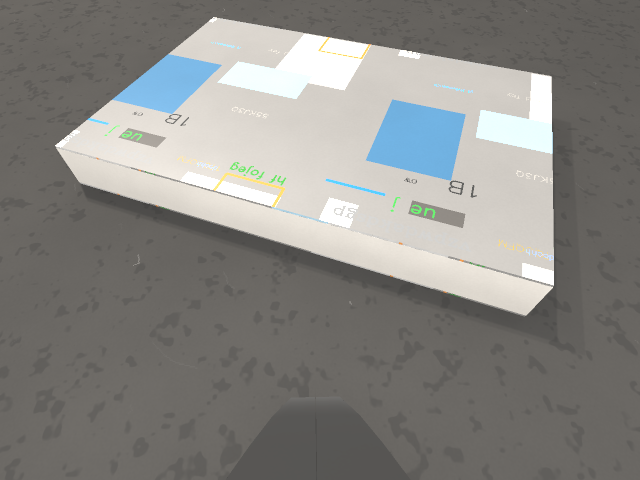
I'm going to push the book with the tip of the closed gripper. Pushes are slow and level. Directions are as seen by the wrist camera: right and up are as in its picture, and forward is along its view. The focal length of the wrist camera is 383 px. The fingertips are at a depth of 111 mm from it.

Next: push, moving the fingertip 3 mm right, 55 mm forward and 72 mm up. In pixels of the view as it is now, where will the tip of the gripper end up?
(323, 184)

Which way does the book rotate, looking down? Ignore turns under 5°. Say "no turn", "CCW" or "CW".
no turn
